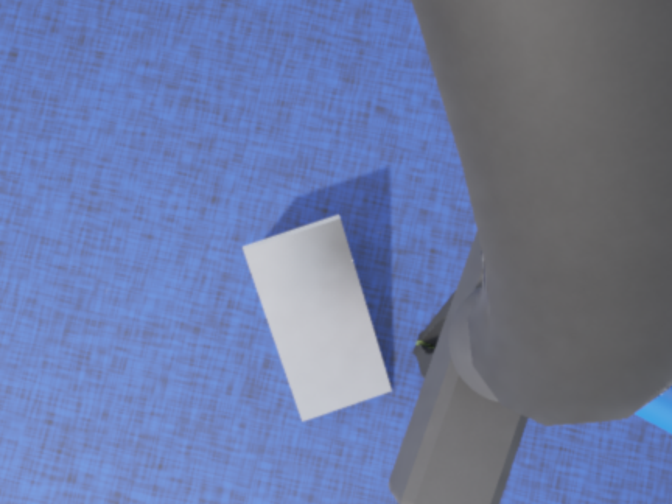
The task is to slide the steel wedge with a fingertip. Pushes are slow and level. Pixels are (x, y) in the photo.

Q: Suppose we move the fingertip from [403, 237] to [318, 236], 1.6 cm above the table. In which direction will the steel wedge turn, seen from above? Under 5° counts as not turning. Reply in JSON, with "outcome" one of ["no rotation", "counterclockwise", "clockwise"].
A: {"outcome": "counterclockwise"}

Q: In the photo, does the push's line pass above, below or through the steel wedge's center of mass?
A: Above it

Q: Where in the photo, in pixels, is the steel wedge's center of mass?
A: [311, 298]
